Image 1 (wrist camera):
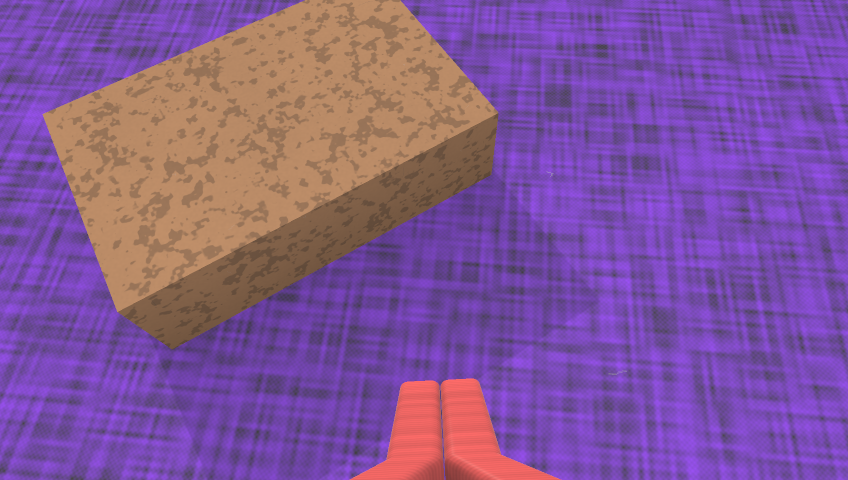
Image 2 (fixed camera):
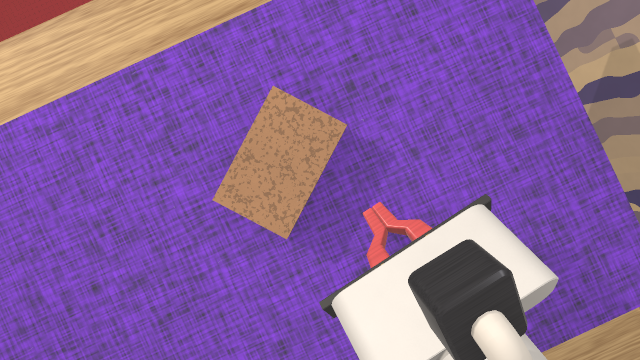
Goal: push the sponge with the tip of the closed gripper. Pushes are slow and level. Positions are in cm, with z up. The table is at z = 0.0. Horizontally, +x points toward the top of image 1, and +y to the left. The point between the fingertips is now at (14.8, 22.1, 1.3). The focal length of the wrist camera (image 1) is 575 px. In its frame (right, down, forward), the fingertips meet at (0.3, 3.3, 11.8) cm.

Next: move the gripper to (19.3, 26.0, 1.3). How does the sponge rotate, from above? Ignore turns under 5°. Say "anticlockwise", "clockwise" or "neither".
clockwise
